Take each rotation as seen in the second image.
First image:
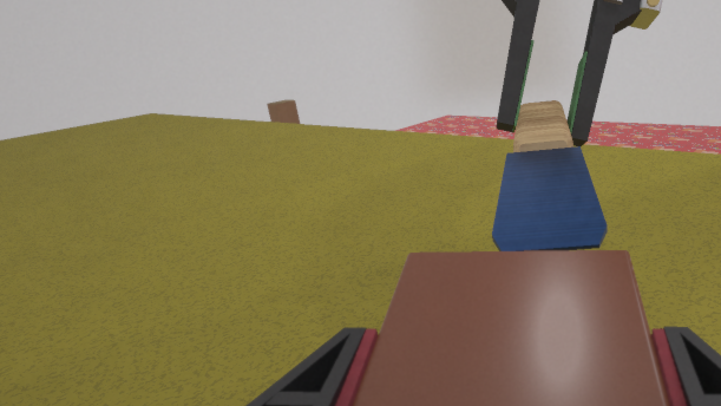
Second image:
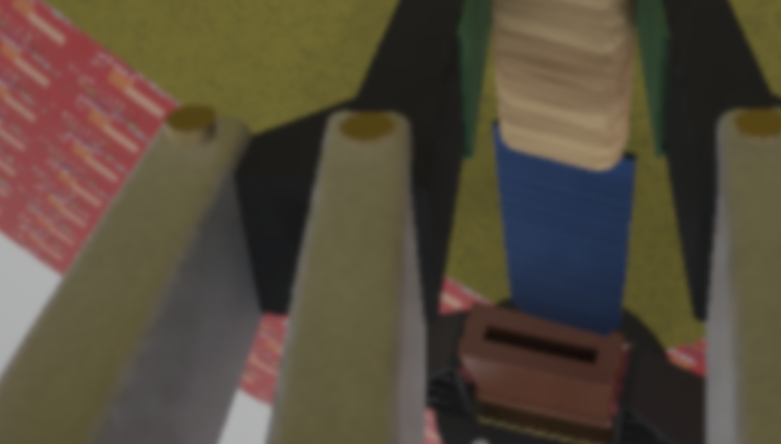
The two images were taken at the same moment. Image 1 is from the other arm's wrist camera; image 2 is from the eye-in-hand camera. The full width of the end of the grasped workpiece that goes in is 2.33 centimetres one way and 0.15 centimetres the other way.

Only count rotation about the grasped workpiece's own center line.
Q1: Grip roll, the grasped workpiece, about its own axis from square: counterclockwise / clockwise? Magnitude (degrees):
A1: 17.8 deg clockwise
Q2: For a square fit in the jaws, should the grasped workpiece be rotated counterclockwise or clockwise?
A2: counterclockwise
